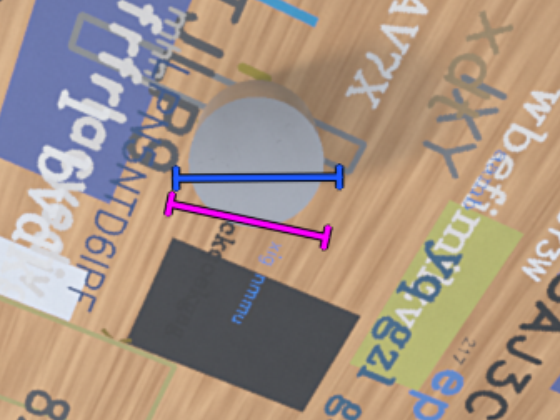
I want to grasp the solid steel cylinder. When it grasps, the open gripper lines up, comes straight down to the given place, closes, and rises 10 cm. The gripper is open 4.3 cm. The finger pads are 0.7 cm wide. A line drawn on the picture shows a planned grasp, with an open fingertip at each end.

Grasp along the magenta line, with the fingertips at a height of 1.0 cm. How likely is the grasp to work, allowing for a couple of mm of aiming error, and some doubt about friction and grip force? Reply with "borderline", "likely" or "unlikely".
unlikely
